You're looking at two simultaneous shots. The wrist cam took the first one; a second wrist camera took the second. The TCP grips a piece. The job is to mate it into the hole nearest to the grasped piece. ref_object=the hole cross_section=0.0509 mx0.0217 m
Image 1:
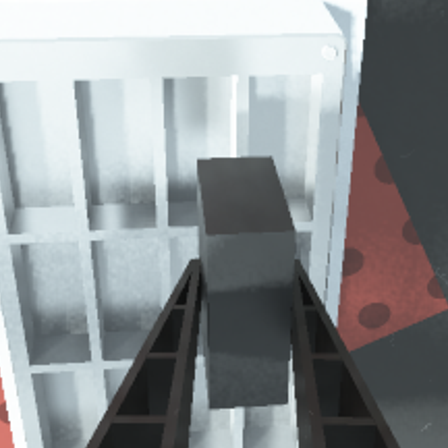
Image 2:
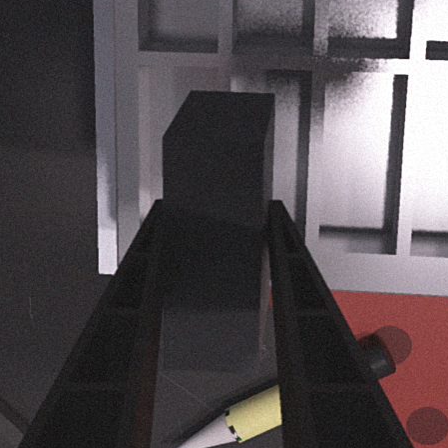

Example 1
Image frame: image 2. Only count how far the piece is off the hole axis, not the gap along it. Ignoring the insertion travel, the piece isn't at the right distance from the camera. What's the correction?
Move it farther from the camera.
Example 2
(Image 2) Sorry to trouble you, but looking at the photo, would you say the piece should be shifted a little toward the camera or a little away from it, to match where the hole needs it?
away
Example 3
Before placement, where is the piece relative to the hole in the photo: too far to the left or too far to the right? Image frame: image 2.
It's too far to the left.
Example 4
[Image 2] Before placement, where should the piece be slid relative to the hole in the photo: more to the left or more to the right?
It should be slid more to the right.
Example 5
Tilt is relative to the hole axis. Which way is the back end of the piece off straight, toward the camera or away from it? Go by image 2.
Away from the camera, by 1.9°.
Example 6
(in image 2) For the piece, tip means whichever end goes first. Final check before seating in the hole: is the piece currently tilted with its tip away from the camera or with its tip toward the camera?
It is tilted with its tip 1.9° toward the camera.
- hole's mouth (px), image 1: (201, 155)
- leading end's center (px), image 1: (234, 239)
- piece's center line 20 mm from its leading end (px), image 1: (241, 281)
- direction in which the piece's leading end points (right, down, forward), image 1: [-0.11, -0.49, 0.86]
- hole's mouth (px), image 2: (269, 161)
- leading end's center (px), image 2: (231, 193)
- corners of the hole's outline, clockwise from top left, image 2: (231, 67), (312, 70), (304, 250), (228, 246)
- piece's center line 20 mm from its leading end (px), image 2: (222, 225)
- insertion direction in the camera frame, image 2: [0.10, -0.27, 0.96]
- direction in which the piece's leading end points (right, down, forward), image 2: [0.11, -0.30, 0.95]
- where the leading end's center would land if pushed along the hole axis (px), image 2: (246, 146)
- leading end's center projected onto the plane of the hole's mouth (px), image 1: (221, 165)
